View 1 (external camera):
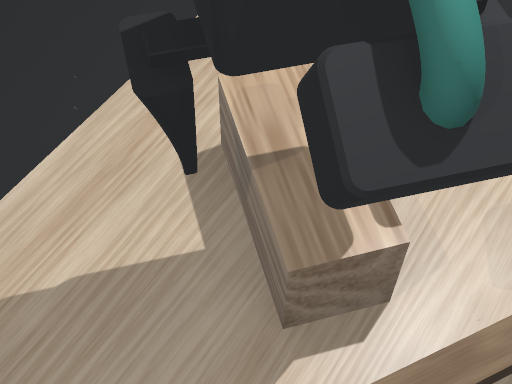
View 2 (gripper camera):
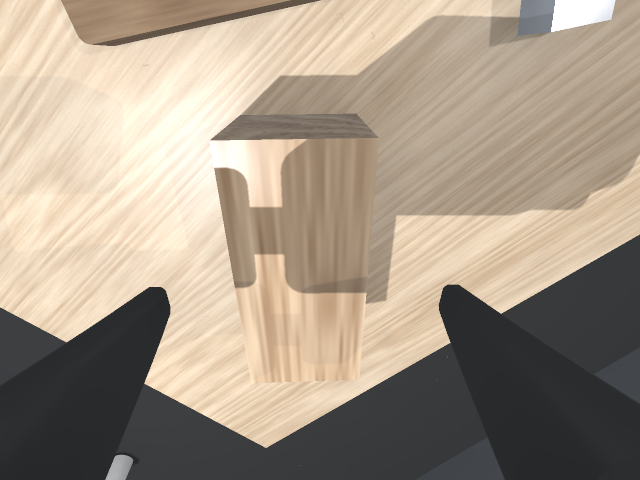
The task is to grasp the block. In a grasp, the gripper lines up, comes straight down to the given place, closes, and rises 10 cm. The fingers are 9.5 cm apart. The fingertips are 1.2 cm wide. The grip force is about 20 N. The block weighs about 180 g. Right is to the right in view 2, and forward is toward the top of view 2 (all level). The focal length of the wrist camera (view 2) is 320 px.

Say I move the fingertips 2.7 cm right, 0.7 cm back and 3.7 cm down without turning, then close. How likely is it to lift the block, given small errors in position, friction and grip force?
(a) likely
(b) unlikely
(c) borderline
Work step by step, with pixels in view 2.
Open fingertips: [261, 257] and [465, 256]
Their height above the table: 2.7 cm
Way in: a finger hits the block at [250, 280].
Answer: b

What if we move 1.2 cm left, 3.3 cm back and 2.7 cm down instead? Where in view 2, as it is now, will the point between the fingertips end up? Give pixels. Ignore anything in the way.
[283, 316]

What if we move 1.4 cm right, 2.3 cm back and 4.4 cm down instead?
[335, 275]

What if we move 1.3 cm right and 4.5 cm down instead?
[333, 236]

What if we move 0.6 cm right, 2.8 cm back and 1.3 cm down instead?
[323, 328]
